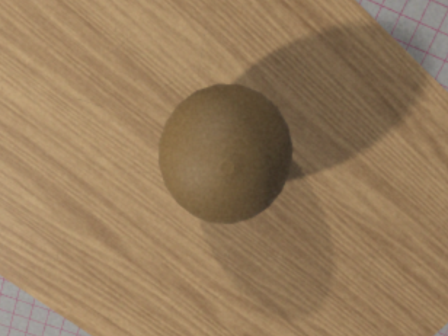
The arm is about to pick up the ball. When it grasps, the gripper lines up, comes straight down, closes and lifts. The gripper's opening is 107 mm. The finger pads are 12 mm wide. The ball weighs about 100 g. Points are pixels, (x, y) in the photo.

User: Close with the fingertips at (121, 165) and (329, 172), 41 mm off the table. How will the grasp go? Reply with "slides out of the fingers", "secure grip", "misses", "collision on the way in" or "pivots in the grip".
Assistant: secure grip
